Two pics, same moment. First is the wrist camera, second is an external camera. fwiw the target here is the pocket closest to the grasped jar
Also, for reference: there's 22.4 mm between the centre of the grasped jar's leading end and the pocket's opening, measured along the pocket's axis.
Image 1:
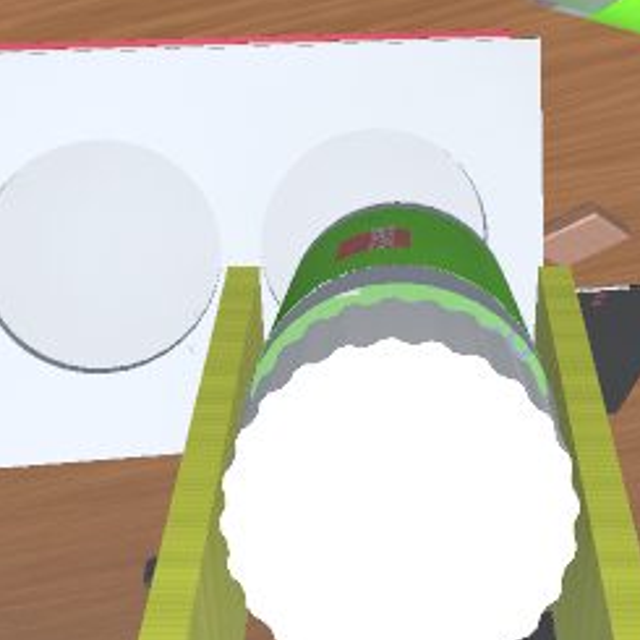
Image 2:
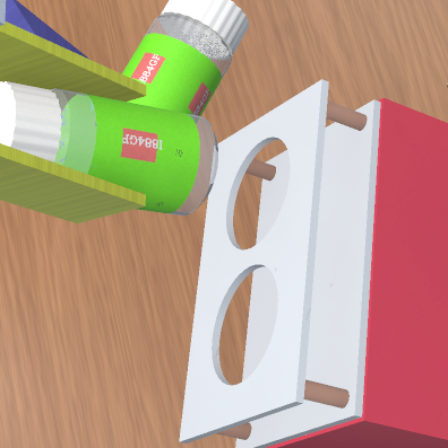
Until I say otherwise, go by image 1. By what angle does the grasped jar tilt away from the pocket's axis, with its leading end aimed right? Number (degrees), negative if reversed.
8

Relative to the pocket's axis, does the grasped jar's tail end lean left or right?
left

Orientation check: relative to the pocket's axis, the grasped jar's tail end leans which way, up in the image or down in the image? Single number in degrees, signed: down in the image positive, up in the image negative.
0

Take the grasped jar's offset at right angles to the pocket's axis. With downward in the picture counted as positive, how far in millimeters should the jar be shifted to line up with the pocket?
-3.8 mm

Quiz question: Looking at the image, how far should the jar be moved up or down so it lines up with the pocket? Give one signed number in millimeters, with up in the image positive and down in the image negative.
+3.8 mm
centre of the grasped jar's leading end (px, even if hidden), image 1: [398, 307]
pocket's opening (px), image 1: [375, 242]
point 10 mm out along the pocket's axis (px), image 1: [385, 257]
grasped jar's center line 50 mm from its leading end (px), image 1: [399, 470]
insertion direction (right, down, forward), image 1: [-0.14, -0.06, 0.99]
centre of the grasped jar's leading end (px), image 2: [196, 166]
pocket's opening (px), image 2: [257, 192]
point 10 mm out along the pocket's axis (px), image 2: [227, 183]
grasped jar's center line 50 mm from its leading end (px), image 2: [24, 137]
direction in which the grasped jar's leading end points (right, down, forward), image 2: [0.78, 0.17, 0.61]
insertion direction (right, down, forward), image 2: [0.77, 0.31, 0.55]
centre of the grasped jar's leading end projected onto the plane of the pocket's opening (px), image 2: [264, 189]
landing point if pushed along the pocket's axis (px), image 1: [376, 267]

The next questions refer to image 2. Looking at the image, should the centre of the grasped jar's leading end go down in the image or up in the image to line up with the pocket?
down

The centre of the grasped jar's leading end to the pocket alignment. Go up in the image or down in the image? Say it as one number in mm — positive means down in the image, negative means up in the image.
1.7
